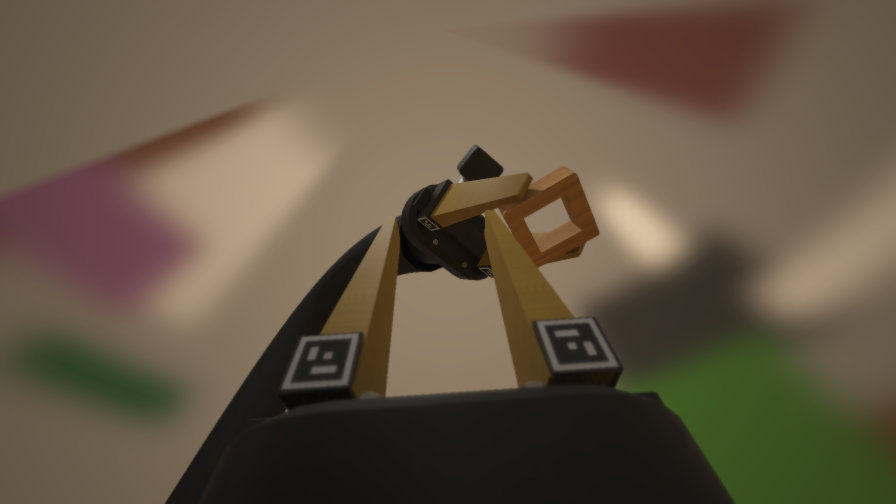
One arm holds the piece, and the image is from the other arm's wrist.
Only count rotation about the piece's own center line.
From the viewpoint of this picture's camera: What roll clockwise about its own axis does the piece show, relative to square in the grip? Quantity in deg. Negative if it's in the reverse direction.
16.5
